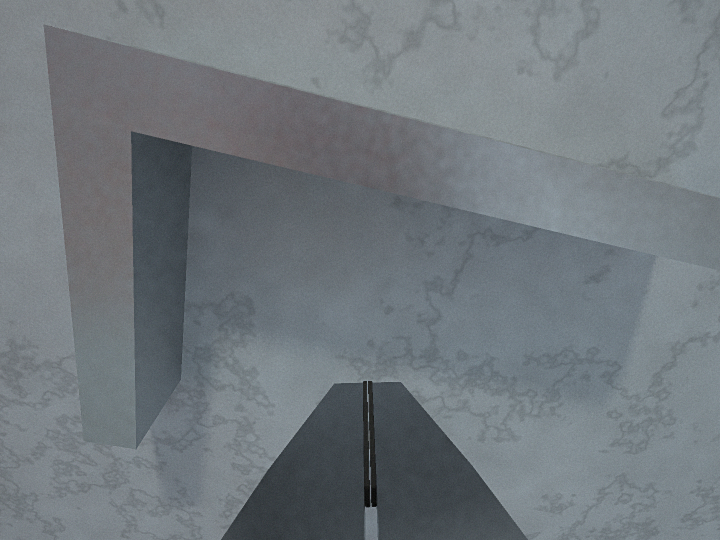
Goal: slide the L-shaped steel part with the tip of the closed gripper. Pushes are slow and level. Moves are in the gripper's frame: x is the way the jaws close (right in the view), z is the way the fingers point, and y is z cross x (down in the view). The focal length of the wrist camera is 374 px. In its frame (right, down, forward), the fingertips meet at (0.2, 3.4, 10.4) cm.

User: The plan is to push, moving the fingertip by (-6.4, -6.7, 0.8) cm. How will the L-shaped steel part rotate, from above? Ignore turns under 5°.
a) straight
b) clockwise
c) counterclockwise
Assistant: b

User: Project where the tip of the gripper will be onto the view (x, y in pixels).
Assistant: (52, 145)

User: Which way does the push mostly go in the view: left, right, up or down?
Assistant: left

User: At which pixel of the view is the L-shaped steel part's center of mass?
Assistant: (307, 210)
